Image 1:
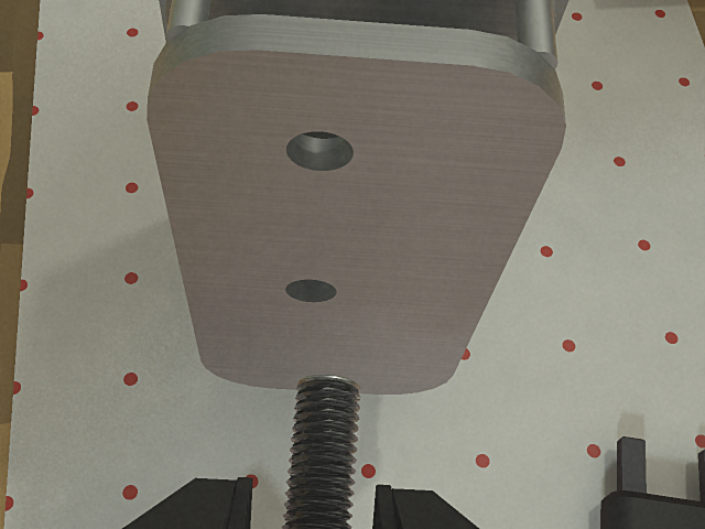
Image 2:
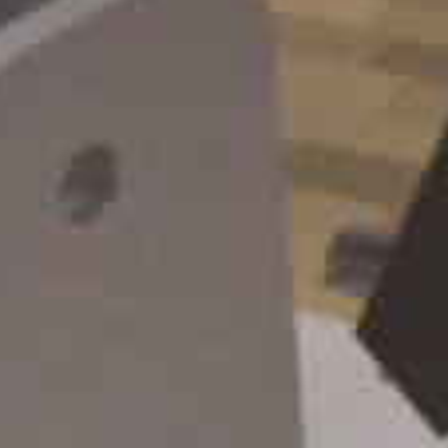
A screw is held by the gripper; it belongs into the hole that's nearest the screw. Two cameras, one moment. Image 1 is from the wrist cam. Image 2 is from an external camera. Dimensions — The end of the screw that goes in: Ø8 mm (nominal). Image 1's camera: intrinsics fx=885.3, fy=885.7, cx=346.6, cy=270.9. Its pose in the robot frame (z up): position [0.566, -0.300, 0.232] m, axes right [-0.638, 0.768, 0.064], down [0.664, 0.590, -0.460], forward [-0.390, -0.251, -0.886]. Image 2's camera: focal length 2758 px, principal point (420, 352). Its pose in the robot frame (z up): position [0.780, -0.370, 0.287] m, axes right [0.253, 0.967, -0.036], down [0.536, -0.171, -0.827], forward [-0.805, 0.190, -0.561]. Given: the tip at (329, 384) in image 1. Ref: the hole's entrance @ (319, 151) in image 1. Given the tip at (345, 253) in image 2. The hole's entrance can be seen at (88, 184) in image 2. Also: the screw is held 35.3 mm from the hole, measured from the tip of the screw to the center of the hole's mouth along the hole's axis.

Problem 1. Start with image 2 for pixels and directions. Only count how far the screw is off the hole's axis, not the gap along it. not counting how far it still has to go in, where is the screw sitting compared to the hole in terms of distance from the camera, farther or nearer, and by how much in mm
farther, 1.0 mm
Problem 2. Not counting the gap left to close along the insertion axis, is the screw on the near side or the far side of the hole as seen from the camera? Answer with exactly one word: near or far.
far
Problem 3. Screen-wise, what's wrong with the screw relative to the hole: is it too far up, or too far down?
It's too far up on the screen.
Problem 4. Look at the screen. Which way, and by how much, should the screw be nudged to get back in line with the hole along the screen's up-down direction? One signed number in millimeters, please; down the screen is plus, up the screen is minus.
+3.3 mm
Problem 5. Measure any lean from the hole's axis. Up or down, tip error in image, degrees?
Up 2°
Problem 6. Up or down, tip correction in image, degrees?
Down 2°
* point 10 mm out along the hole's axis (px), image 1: (316, 212)
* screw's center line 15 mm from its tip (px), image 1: (318, 510)
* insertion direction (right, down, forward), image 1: [0.04, -0.89, 0.46]
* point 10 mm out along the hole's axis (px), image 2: (153, 210)
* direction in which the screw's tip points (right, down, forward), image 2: [-0.77, -0.35, 0.54]
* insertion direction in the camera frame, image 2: [-0.79, -0.32, 0.52]
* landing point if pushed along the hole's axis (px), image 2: (104, 159)
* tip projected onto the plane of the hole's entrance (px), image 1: (341, 145)
